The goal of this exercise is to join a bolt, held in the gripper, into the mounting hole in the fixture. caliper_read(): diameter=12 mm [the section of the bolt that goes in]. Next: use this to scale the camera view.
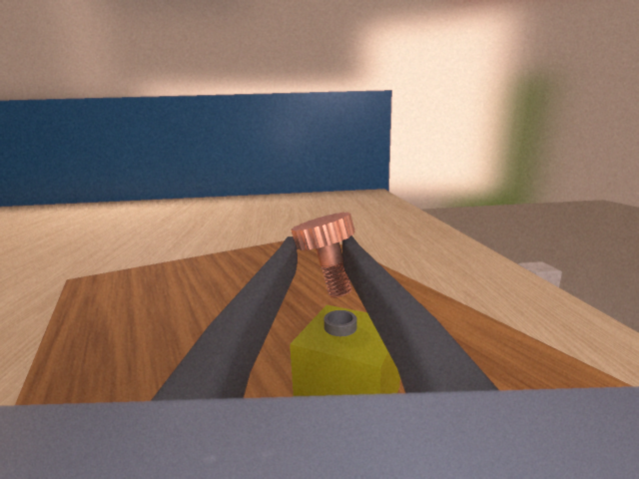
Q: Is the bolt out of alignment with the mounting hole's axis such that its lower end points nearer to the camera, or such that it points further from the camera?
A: nearer
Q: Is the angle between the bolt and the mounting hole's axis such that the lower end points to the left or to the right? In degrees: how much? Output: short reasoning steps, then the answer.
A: Lower end at [340, 292]
30 mm back along its center line: [324, 234]
If it were straight, that would be at [340, 233]
The difference has a component of 16.0 px to the left
At about 2.15 px/mm, that's 16.0 / 2.15 = 7.4 mm
Its back end leans asin(7.4 / 30) = 14° that way, so its lower end points to the right
Final answer: 14° right
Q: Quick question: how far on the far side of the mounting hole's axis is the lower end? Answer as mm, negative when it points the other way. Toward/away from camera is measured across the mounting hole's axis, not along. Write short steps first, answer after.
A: Lower end at [340, 292], mounting hole at [340, 317]
Gap along the axis ≈ 15.6 mm
Pushed straight in, it lands at [341, 321]
Its miss has a component of 3.4 px nearer to the camera
Scale that way ≈ 1.01 px/mm
Offset = 3.4 / 1.01 = 3.4 mm
Final answer: -3.4
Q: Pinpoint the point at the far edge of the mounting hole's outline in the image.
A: [340, 311]
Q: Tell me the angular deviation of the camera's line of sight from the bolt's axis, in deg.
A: 70
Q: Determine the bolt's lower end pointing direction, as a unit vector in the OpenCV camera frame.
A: [0.27, 0.94, 0.21]
